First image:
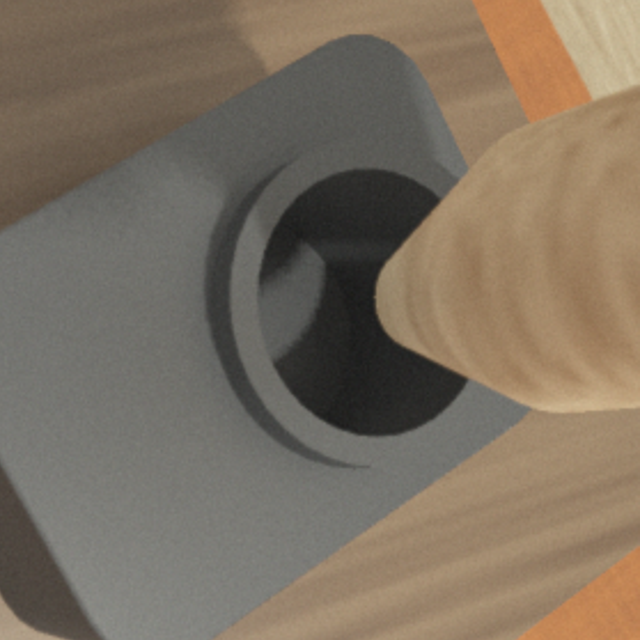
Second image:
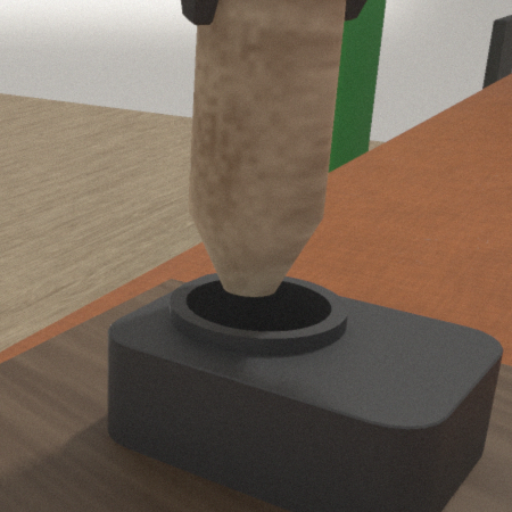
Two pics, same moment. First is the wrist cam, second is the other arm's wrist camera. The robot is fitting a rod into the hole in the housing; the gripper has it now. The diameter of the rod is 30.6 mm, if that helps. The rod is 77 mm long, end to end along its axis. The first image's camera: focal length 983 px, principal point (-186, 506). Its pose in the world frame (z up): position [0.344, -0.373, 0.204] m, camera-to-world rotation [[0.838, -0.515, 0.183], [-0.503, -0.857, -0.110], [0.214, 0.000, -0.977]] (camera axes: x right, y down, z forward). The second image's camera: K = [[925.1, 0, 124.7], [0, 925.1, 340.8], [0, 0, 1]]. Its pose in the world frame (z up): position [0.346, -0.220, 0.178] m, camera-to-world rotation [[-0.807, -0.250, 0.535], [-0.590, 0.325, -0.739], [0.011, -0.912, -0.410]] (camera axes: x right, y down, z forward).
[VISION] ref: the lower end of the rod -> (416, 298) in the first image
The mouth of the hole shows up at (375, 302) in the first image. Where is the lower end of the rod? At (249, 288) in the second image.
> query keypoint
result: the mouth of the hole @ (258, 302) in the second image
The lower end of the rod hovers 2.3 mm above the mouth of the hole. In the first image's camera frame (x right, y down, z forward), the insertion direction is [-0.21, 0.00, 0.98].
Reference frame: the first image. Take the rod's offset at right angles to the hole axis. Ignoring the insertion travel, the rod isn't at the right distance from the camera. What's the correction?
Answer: Bring it closer to the camera.
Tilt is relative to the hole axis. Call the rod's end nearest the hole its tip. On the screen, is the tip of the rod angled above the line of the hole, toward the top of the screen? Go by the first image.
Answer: Yes
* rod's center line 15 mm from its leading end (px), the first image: (532, 273)
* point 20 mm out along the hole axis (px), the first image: (522, 264)
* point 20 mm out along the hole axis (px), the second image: (264, 219)
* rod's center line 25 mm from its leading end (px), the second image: (257, 182)
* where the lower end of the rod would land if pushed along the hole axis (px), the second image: (248, 297)
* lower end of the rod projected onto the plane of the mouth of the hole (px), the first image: (401, 302)
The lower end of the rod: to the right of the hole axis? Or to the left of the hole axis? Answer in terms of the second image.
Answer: left
